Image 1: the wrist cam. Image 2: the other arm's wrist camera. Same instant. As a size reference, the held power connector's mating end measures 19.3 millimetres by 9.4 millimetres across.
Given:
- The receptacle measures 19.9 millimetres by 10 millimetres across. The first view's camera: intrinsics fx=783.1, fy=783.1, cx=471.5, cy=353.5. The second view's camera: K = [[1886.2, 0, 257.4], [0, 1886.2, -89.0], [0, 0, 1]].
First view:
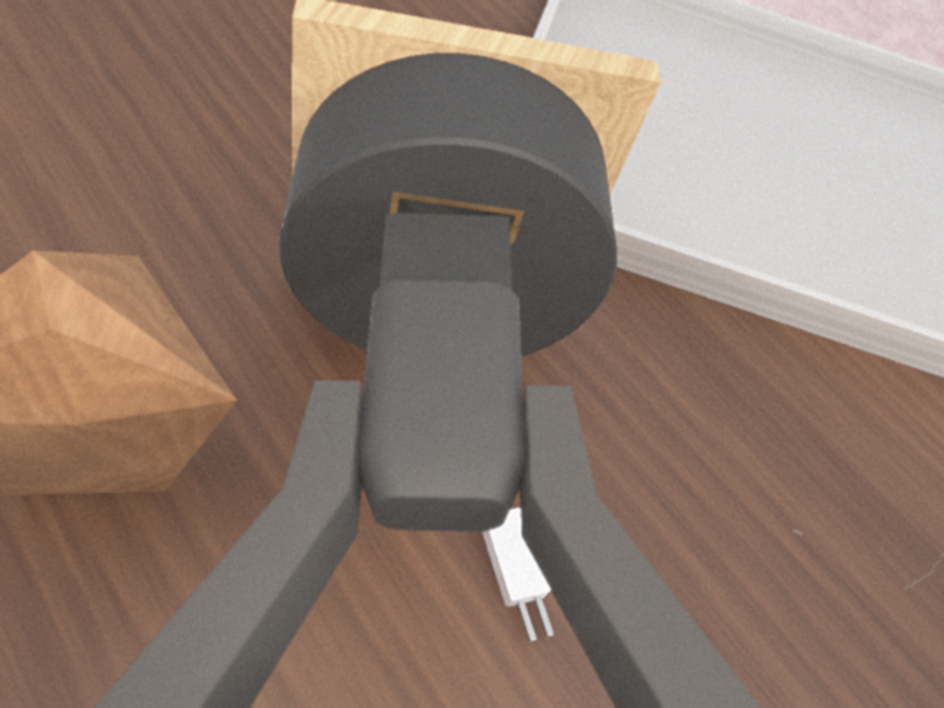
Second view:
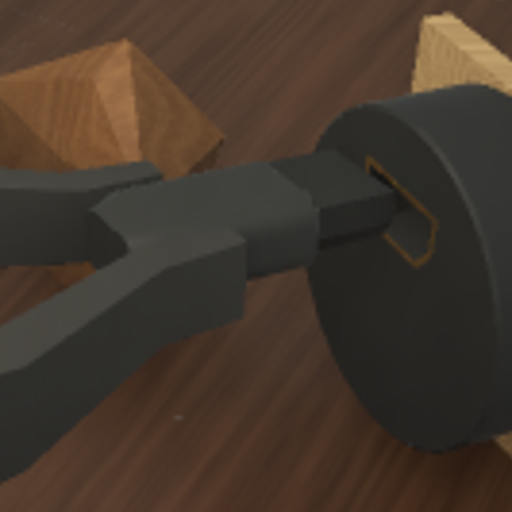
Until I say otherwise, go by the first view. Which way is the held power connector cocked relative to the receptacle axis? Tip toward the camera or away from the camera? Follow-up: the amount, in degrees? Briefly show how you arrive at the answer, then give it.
If it were straight, the held power connector would be seen about 46° from end-on
It's seen about 45° from end-on
Its back end leans 46 - 45 = 1° toward the camera, so its tip points away from the camera
So: Away, 1°

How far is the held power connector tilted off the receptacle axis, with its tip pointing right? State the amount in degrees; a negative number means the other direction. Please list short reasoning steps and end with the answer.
Tip at (447, 234)
30 mm back along its center line: (443, 389)
If it were straight, that would be at (441, 390)
The difference has a component of 2.0 px right
At about 7.17 px/mm, that's 2.0 / 7.17 = 0.3 mm
Its back end leans asin(0.3 / 30) = 1° that way, so its tip points left
So: -1

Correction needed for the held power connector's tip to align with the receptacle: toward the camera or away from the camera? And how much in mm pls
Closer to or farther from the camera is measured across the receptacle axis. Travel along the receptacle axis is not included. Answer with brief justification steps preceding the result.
The first view: tip at (447, 234), receptacle at (453, 227)
The second view: tip at (362, 194), receptacle at (397, 216)
Let g be the gap along the axis, d the offset away from the first view's camera, and s the offset to the right in the first view
s ≈ -0.9 mm
In the first view it looks 1.2 mm out along the axis: 0.71 g + 0.7 d = 1.2
In the second view it looks -5.0 mm across the axis (down is positive): 0.85 d + 0.52 s = -5.0
Solving: g = 6.9 mm, d = -5.3 mm
So: Away, 5.3 mm

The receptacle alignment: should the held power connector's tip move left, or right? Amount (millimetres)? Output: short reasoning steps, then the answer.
Tip at (447, 234), receptacle at (453, 227)
Gap along the axis ≈ 7.0 mm
Pushed straight in, it lands at (448, 204)
Its miss has a component of 5.3 px left
Scale that way ≈ 5.89 px/mm
Offset = 5.3 / 5.89 = 0.9 mm
So: Right, 0.9 mm

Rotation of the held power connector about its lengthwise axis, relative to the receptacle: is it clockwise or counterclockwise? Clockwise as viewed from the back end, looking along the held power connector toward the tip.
Counterclockwise
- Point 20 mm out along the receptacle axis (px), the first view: (450, 318)
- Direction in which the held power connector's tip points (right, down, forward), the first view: [0.00, -0.81, 0.59]
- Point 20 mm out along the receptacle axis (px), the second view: (299, 239)
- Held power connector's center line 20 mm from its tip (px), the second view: (262, 217)
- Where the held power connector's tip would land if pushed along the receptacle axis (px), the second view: (395, 186)
